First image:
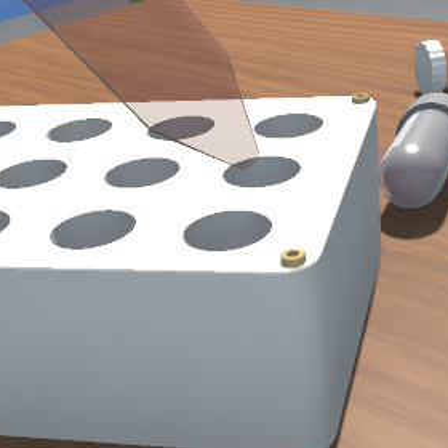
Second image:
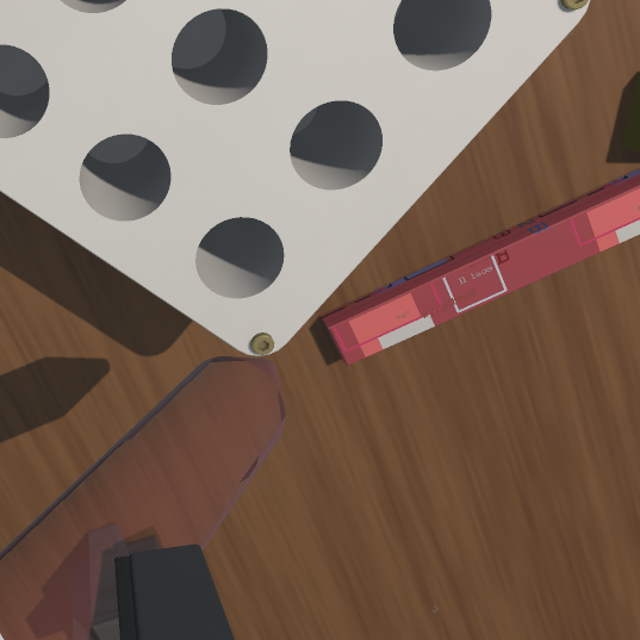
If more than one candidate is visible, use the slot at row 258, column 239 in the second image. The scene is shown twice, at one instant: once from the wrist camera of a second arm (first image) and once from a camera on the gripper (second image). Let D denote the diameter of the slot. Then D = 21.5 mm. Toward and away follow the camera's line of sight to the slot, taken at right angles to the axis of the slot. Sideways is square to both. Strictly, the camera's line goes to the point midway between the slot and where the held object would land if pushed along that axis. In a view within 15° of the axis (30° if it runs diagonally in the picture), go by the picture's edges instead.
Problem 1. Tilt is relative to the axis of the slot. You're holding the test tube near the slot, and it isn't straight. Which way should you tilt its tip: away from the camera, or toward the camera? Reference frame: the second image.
toward

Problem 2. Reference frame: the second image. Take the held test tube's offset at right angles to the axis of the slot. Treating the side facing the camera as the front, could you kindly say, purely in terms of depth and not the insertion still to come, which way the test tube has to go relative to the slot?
Toward the front

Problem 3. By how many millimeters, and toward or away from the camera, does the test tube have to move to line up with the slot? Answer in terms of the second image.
16.3 mm toward the camera.

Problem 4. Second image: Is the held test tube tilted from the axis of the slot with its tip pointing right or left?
Right

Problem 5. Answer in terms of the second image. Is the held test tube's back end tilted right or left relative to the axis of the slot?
Left
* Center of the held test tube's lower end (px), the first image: (249,160)
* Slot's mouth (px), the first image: (227,229)
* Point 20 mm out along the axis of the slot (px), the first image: (214,148)
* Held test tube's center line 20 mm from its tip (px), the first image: (183,87)
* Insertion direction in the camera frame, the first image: [0.09, 0.80, 0.60]
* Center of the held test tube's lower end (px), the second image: (265,369)
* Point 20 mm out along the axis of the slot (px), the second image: (259,295)
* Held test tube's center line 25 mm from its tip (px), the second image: (222,418)
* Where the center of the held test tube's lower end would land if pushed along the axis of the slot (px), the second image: (243,321)
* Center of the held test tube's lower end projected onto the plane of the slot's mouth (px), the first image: (262,256)

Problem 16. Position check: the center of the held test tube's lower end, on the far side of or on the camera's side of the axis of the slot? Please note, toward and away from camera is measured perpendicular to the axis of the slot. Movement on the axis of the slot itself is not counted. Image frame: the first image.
Camera's side

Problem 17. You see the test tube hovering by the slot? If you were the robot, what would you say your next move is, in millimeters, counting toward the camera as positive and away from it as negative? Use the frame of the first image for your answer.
-15.7 mm
